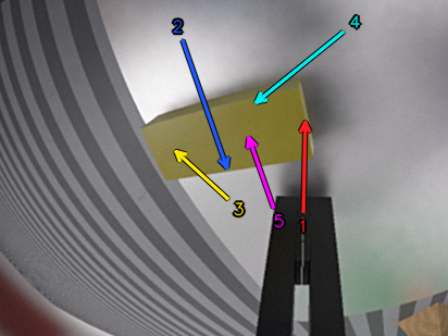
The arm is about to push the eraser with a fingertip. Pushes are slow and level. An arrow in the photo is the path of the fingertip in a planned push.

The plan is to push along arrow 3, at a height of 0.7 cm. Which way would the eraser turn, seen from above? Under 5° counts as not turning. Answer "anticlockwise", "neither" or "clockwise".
clockwise
